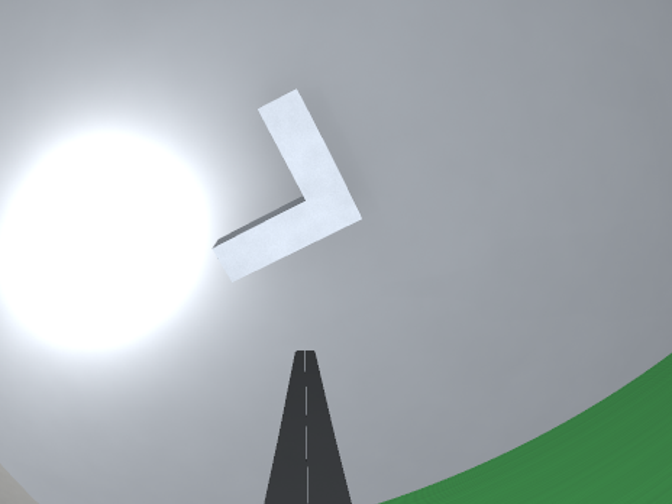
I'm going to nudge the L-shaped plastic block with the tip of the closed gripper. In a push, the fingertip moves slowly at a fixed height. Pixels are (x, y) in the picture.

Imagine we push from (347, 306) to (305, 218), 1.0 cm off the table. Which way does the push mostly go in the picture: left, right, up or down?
up

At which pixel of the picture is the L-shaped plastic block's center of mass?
(292, 195)

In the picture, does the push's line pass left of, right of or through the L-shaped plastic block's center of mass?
Through it

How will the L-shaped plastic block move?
It slides along with almost no turn.
